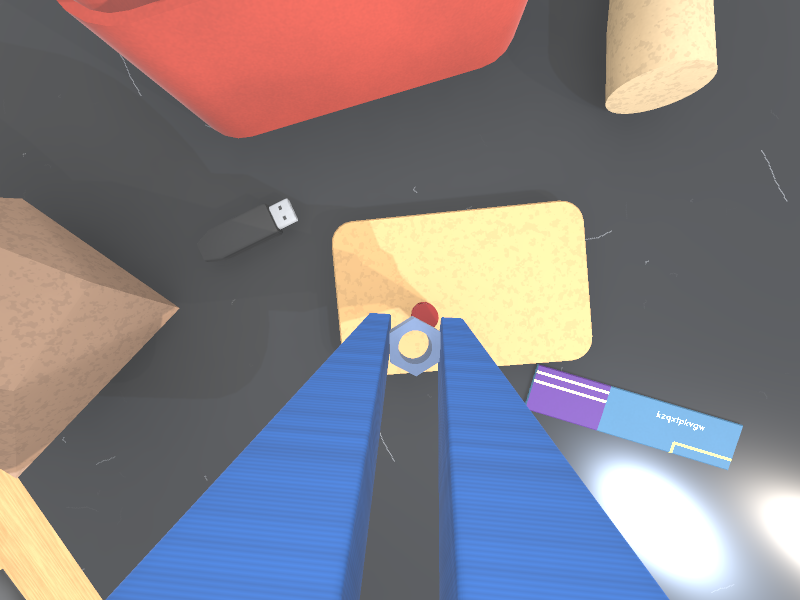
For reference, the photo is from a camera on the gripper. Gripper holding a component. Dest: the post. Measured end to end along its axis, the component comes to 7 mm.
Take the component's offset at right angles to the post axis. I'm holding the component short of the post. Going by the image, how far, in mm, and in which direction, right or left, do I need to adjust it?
3.3 mm, right
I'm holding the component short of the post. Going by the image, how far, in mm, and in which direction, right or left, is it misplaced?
3.3 mm, left
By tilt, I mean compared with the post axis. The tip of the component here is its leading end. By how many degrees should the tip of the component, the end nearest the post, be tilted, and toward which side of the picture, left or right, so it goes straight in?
5° to the right
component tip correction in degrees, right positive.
5
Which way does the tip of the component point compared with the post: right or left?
Left
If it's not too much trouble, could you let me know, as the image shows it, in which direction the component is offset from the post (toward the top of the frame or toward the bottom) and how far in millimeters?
Toward the bottom of the frame, 6.7 mm
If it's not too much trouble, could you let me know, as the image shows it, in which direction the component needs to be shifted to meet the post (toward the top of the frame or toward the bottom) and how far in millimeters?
Toward the top of the frame, 6.7 mm
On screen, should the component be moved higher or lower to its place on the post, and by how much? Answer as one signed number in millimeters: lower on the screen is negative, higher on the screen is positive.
+6.7 mm
